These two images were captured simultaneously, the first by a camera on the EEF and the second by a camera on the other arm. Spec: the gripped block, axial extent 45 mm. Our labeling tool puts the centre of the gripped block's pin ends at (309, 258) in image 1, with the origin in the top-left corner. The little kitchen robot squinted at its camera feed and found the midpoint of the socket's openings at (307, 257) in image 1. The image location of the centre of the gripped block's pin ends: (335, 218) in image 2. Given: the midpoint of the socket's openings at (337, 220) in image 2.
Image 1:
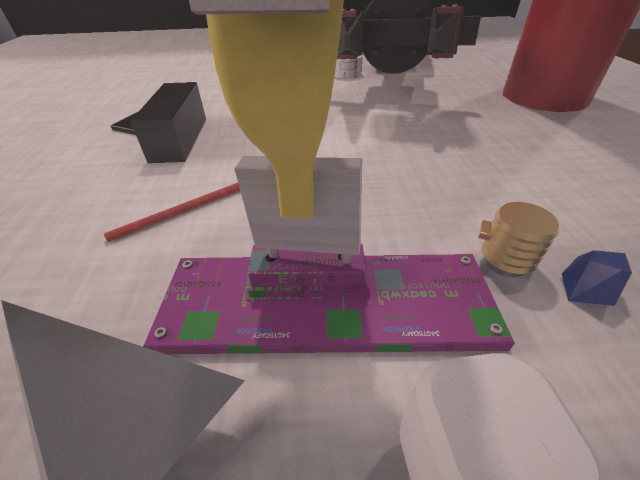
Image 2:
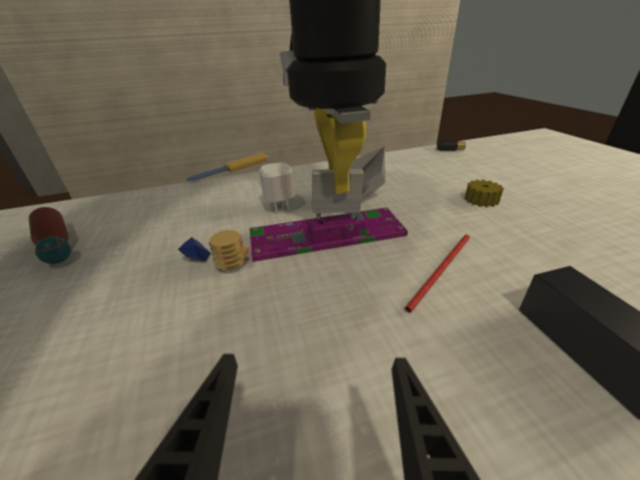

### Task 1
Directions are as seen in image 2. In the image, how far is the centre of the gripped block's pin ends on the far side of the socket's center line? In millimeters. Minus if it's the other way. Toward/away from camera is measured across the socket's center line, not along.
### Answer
1.5
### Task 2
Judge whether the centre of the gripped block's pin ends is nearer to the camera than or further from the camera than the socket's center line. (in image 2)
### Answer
Further
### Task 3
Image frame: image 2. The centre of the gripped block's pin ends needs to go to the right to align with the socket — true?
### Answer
Yes
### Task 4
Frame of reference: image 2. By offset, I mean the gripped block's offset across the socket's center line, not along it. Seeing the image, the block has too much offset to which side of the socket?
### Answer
The left
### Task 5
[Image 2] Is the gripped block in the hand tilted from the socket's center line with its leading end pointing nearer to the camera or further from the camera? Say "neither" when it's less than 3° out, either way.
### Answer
neither
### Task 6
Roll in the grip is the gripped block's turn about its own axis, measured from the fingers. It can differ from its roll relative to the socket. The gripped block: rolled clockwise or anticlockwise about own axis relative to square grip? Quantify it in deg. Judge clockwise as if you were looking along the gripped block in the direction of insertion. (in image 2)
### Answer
10° clockwise
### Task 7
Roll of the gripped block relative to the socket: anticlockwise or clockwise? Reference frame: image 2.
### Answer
Clockwise
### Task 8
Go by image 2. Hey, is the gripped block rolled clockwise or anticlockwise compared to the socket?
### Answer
Clockwise
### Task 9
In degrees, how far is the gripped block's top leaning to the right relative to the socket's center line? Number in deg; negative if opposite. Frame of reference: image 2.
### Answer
3
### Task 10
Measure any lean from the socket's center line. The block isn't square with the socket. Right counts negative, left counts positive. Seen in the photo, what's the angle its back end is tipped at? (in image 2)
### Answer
-3°
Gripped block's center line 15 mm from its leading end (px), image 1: (306, 231)
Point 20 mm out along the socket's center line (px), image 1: (304, 221)
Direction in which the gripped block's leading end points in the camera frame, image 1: [0.07, 0.74, 0.66]
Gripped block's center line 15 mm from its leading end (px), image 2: (336, 203)
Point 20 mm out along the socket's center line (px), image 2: (337, 200)
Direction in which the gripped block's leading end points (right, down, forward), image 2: [-0.01, 0.83, 0.56]
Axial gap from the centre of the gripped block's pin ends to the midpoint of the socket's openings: 1.3 mm
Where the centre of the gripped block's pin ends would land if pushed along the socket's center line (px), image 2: (335, 219)
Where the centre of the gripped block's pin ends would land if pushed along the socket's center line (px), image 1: (309, 260)
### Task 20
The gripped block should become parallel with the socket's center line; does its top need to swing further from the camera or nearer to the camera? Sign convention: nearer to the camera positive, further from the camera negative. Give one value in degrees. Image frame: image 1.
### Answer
1
